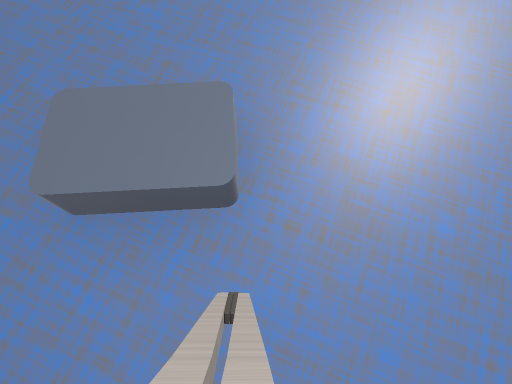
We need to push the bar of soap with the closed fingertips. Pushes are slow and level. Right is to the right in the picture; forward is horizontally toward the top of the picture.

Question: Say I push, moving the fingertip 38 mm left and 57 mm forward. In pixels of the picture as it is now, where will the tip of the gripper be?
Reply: (152, 162)

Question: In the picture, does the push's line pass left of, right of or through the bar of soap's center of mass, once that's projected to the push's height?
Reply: Through it

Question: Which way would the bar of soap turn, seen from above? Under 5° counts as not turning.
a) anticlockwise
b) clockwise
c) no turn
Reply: c

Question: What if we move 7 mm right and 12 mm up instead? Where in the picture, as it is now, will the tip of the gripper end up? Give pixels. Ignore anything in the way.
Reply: (252, 294)
